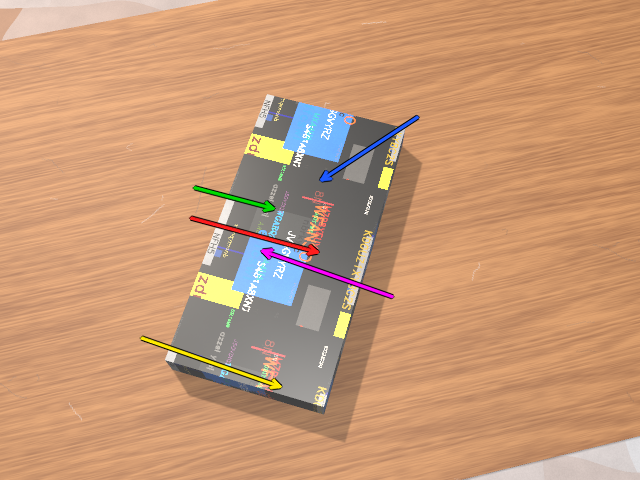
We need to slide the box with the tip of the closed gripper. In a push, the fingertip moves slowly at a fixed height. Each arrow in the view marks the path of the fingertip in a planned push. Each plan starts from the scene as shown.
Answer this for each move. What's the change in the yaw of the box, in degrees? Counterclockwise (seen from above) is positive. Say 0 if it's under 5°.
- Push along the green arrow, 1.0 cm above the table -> -12
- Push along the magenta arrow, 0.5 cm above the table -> -19
